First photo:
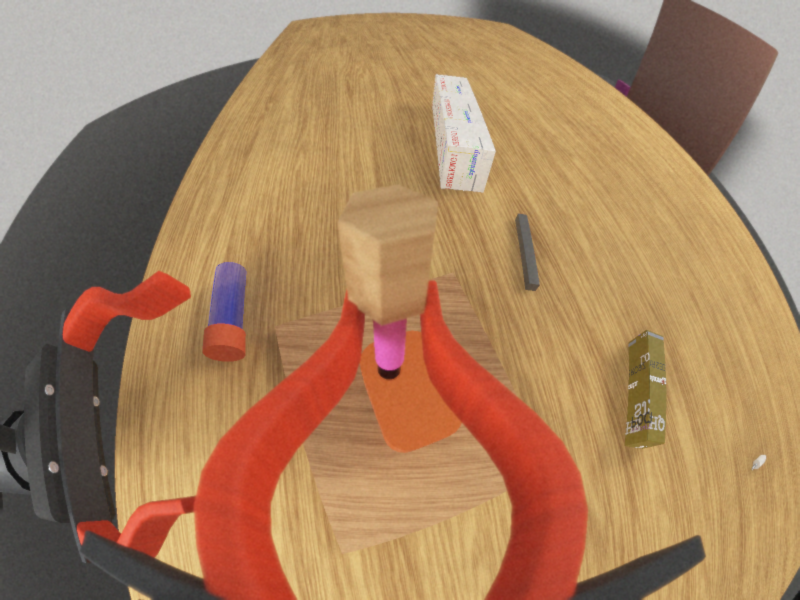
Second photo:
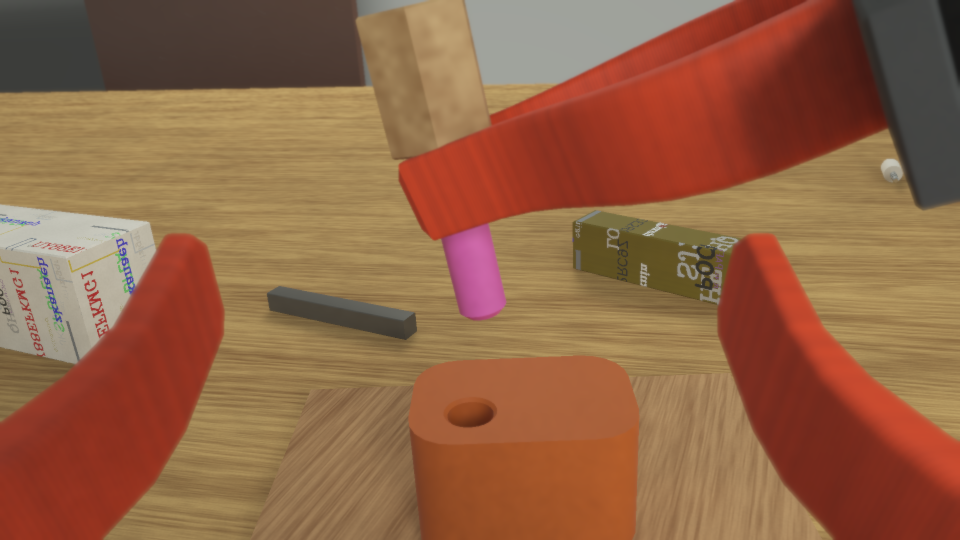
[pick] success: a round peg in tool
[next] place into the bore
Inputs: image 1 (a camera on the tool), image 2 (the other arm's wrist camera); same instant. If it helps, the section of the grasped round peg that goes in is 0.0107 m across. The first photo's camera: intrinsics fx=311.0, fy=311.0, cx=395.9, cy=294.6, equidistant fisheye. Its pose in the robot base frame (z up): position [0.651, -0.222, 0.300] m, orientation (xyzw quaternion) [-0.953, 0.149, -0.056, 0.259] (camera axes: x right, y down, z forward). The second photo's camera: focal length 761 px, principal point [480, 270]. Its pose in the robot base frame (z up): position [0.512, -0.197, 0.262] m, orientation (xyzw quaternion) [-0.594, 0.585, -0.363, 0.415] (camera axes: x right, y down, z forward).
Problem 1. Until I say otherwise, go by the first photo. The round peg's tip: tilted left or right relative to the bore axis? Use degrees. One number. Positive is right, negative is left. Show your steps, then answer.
Tip at [389, 359]
50 mm back along its center line: [389, 263]
If it were straight, that would be at [392, 290]
The difference has a component of 3.3 px left
At about 4.09 px/mm, that's 3.3 / 4.09 = 0.8 mm
Its upper end leans asin(0.8 / 50) = 1° that way, so its tip points right
Answer: 1

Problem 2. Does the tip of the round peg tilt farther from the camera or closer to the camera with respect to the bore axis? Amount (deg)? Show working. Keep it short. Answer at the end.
If it were straight, the round peg would be seen about 19° from end-on
It's seen about 29° from end-on
Its upper end leans 29 - 19 = 10° farther from the camera, so its tip points closer to the camera
Answer: 10 degrees closer

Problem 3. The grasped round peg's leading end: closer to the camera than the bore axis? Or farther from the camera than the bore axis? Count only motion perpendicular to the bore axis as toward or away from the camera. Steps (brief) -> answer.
The first photo: tip at [389, 359], bore at [389, 367]
The second photo: tip at [484, 313], bore at [470, 411]
Let g be the gap along the axis, d the offset away from the first photo's camera, and s the offset to the right in the first photo
s ≈ 0.2 mm
In the first photo it looks 3.2 mm out along the axis: 0.3 g + 0.95 d = 3.2
In the second photo it looks 21.4 mm out along the axis: 0.83 g + 0.24 d + 0.5 s = 21.4
Solving: g = 27.2 mm, d = -5.2 mm
Answer: Closer
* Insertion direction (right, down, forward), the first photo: [-0.03, 0.51, 0.86]
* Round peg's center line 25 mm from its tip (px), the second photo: [459, 207]
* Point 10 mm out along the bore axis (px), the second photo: [467, 375]
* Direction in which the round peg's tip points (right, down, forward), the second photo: [0.22, 0.92, 0.34]
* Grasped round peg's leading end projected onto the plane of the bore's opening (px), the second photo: [490, 415]
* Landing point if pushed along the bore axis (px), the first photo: [389, 378]

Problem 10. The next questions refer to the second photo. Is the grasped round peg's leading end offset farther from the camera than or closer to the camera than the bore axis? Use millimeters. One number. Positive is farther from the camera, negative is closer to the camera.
-1.9

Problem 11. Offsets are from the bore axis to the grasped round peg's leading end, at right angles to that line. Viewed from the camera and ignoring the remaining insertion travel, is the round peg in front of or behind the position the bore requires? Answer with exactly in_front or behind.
in_front
